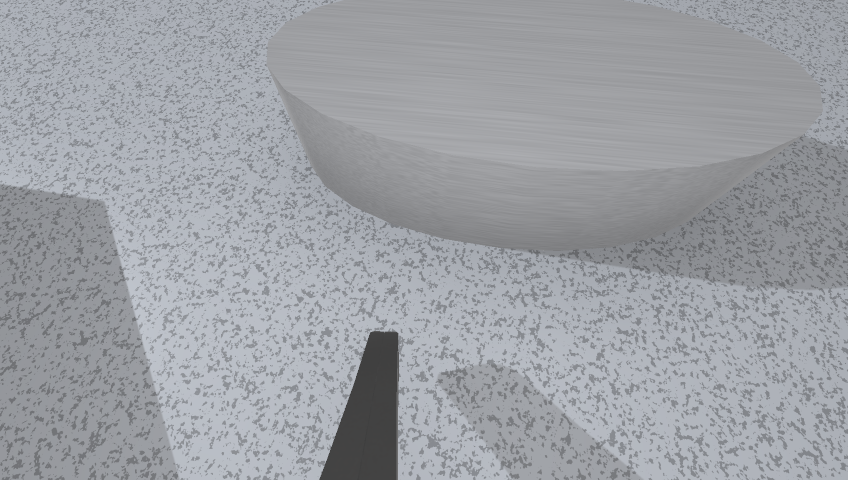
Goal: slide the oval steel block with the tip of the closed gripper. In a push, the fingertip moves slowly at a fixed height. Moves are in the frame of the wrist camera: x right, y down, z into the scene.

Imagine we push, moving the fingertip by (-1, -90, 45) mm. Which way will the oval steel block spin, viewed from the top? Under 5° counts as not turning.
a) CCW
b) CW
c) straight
b

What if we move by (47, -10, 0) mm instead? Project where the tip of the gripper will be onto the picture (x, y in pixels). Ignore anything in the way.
(567, 305)
